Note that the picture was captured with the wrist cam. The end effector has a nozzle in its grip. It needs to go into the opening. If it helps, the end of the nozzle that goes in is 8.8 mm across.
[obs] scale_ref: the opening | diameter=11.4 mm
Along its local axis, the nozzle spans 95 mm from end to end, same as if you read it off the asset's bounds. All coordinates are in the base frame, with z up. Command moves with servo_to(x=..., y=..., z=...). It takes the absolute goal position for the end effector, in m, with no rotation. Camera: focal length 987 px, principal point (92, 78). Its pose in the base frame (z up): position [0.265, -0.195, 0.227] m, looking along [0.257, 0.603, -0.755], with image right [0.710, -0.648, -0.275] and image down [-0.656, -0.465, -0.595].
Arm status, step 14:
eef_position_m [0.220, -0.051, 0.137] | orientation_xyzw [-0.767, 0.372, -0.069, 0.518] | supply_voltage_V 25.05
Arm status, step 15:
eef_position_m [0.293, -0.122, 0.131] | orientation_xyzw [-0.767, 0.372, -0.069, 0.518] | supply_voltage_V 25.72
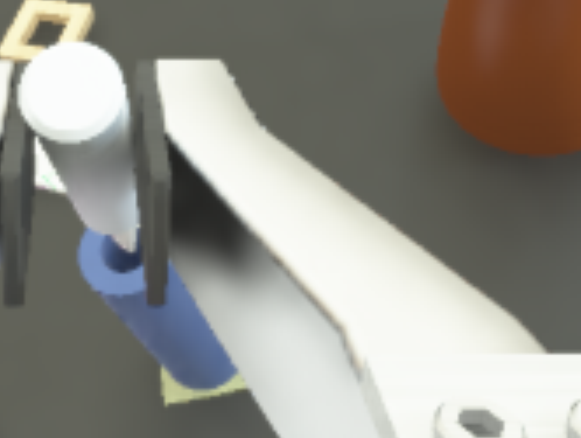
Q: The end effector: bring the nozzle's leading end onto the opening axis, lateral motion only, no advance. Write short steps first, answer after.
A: Now at [0.293, -0.122, 0.131]
Move by [0.000, 0.003, 0.000]
x: 0.293 + 0.000 = 0.293
y: -0.122 + 0.003 = -0.119
z: 0.131 + 0.000 = 0.131
Answer: servo_to(x=0.293, y=-0.119, z=0.131)

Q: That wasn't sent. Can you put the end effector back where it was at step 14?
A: servo_to(x=0.220, y=-0.051, z=0.137)

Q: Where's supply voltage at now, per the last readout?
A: 25.72 V
